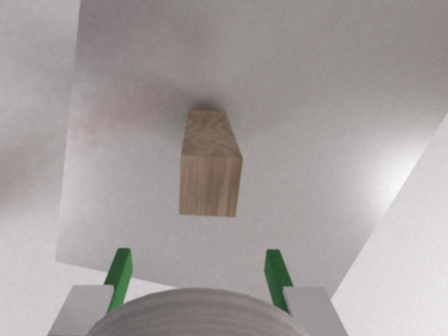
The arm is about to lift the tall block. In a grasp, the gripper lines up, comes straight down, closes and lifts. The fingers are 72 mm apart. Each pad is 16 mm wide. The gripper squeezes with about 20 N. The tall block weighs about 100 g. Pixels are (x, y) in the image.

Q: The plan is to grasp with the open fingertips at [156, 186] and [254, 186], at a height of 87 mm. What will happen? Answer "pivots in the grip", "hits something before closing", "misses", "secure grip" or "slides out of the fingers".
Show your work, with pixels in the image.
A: Way in: clear.
The fingers overlap it by 41 mm from their tips.
Width at the pads: 34 mm
Once gripped, the pads press on it head-on.
Weight: about 100 g
Center of mass: [207, 152], 18 mm horizontally from the middle of where it's gripped
The pads can hold that.
Answer: secure grip
